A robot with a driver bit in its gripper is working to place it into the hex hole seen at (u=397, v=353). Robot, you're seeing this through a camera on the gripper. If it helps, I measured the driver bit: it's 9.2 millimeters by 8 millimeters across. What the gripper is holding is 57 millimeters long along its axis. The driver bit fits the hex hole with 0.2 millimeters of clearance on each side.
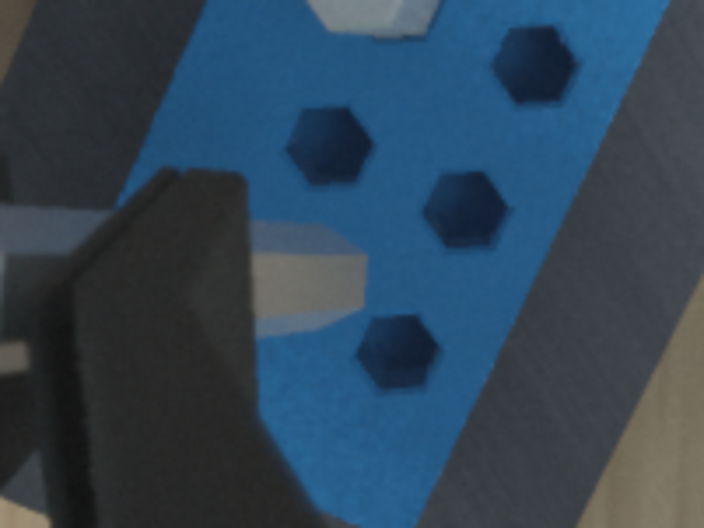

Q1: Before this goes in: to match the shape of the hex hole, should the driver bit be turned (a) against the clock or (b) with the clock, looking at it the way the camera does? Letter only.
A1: b

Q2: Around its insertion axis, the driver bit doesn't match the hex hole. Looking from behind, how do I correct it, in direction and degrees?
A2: Clockwise by 22°

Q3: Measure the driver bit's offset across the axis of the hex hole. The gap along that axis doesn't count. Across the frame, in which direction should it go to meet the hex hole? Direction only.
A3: right

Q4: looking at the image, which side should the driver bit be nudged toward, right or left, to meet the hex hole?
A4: right

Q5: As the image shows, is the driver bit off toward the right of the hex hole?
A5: No

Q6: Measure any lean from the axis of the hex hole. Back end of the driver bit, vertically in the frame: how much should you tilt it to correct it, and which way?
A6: 8°, down

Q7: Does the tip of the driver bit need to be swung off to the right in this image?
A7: No.

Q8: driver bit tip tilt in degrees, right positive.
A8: 13

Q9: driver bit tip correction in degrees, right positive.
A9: -13

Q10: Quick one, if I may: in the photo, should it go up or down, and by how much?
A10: Down, 13.6 mm
